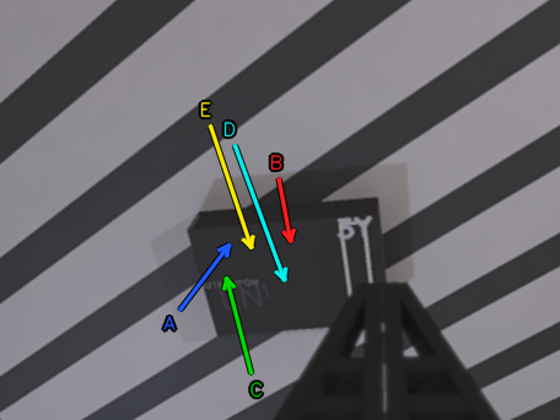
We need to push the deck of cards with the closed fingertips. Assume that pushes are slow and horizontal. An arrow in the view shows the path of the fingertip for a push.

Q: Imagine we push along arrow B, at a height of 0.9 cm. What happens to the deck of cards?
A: It slides along with almost no turn.
